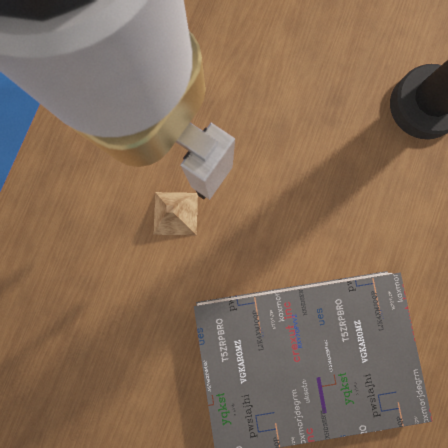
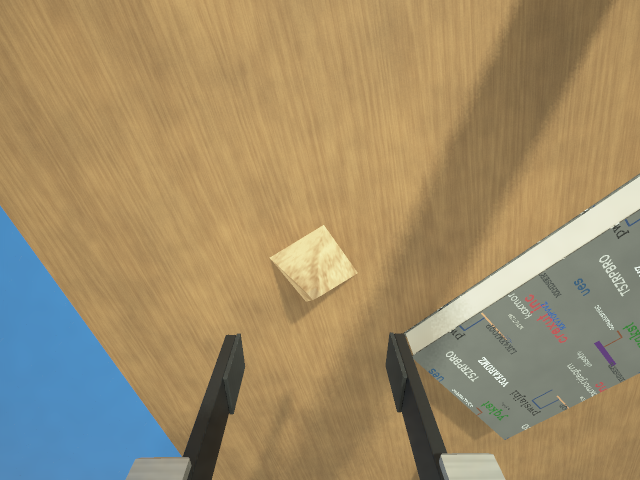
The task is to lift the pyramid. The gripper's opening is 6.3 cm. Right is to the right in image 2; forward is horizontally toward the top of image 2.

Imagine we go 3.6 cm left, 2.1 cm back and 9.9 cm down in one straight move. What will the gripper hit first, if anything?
The pyramid
